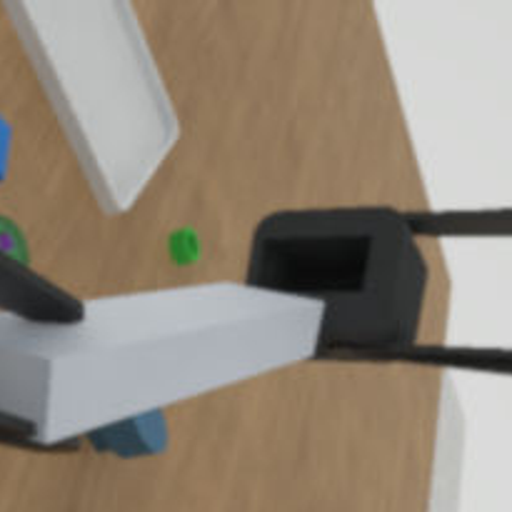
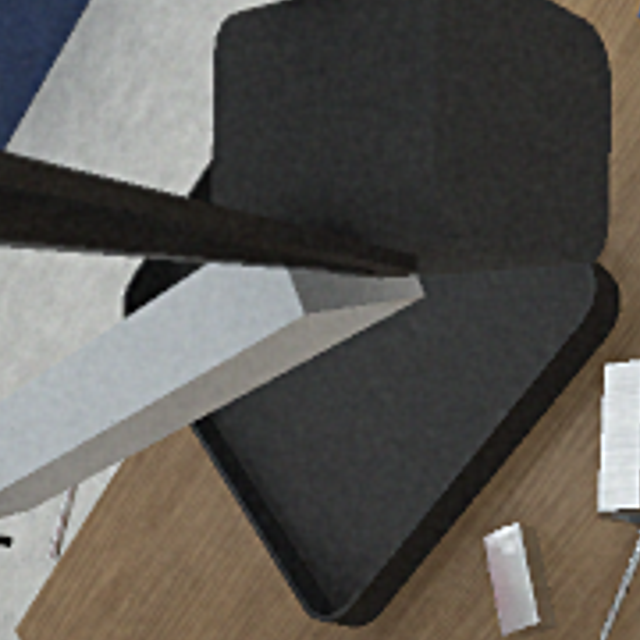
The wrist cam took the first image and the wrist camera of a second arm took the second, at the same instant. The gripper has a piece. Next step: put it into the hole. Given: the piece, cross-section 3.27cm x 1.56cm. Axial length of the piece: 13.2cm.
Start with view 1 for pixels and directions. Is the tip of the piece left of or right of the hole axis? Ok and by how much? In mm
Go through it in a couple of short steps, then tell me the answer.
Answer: Leading end at (268, 318), hole at (311, 264)
Gap along the axis ≈ 3.0 mm
Pushed straight in, it lands at (271, 321)
Its miss has a component of 41.0 px left
Scale that way ≈ 3.26 px/mm
Offset = 41.0 / 3.26 = 12.6 mm
Answer: left, 12.6 mm
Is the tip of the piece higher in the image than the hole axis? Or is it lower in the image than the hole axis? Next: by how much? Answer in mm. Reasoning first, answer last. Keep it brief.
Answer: Leading end at (268, 318), hole at (311, 264)
Gap along the axis ≈ 3.0 mm
Pushed straight in, it lands at (271, 321)
Its miss has a component of 49.6 px down in the image
Scale that way ≈ 3.29 px/mm
Offset = 49.6 / 3.29 = 15.1 mm
Answer: lower, 15.1 mm
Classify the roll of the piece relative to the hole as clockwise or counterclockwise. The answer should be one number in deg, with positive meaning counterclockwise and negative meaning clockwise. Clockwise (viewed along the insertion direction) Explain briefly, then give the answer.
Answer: Across its leading end, its midline runs from (263, 344) to (273, 292)
Matched to the hole, that would run from (267, 345) to (269, 291)
So it's rolled about 10° clockwise
Answer: -10
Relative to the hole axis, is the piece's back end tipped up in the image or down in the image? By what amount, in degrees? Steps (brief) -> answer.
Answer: Leading end at (268, 318)
50 mm back along its center line: (188, 336)
If it were straight, that would be at (204, 264)
The difference has a component of 64.6 px down in the image
At about 3.88 px/mm, that's 64.6 / 3.88 = 16.6 mm
Its back end leans asin(16.6 / 50) = 19° that way, so its leading end points up in the image
Answer: down, 19 degrees
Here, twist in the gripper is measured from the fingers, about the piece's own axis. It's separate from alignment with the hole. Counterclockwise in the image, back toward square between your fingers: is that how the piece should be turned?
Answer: Yes
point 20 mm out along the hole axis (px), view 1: (291, 240)
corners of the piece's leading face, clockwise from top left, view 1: (225, 282), (324, 302), (312, 355), (216, 333)
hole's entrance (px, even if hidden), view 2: (328, 147)
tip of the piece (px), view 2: (351, 261)
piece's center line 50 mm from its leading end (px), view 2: (171, 369)
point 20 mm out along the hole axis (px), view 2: (238, 161)
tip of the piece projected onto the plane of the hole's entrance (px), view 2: (365, 260)
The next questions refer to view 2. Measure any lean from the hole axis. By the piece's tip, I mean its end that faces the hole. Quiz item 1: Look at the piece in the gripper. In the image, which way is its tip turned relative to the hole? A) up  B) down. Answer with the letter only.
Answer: A
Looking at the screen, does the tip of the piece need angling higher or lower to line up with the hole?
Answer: Lower
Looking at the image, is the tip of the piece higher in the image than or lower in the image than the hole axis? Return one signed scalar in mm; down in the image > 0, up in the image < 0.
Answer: 18.7
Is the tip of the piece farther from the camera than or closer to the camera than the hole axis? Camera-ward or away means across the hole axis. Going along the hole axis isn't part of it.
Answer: farther
